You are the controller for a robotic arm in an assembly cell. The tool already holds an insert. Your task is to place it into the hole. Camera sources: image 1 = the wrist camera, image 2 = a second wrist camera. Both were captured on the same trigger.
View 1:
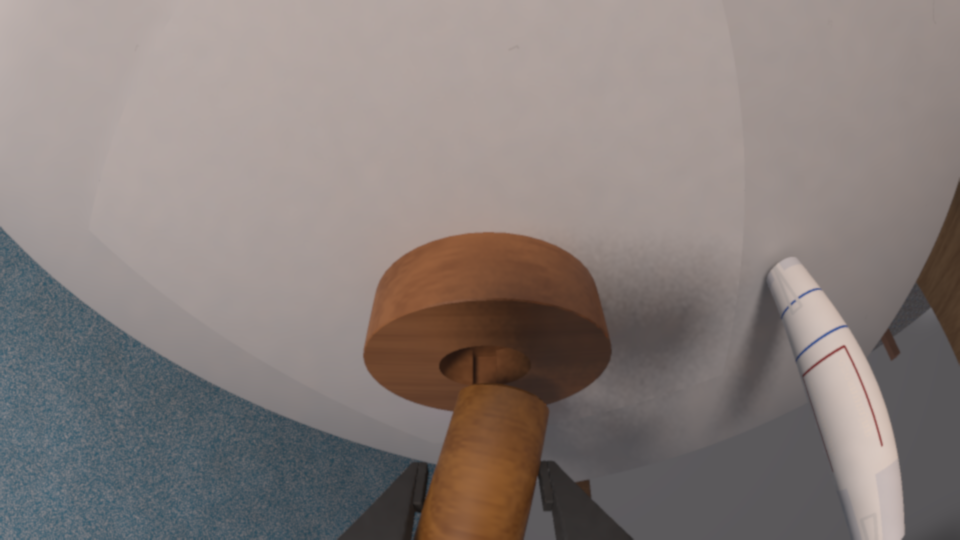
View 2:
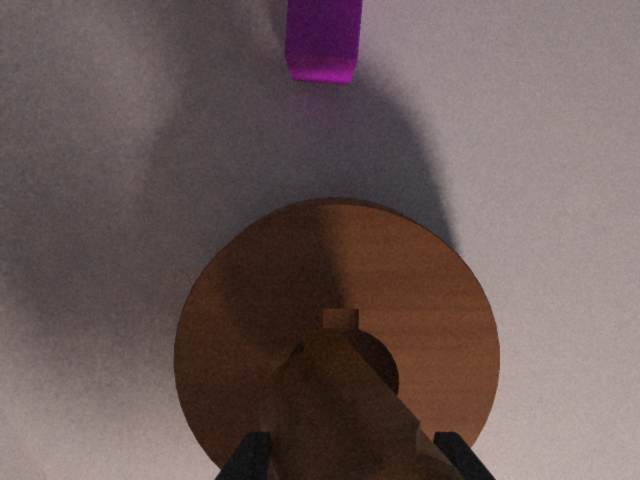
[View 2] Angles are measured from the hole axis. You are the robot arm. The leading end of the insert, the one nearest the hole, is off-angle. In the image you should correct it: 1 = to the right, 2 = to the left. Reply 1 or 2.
1
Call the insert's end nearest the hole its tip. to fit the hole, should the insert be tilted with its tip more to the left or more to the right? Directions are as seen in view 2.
right
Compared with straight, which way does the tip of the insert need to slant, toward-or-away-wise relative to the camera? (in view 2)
Away from the camera
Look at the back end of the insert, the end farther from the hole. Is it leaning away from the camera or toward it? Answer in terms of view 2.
Away
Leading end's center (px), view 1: (504, 402)
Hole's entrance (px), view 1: (485, 368)
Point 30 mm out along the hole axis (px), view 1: (486, 457)
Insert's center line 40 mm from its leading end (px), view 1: (472, 526)
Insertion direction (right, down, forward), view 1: [-0.01, -0.74, 0.67]
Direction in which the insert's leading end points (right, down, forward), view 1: [0.24, -0.71, 0.66]
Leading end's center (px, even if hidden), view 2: (317, 404)
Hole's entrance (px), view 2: (340, 383)
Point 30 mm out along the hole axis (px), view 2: (346, 441)
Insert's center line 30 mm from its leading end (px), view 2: (357, 475)
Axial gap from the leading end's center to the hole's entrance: 12 mm
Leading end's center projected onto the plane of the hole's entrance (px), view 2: (318, 383)
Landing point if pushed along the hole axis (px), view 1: (502, 367)
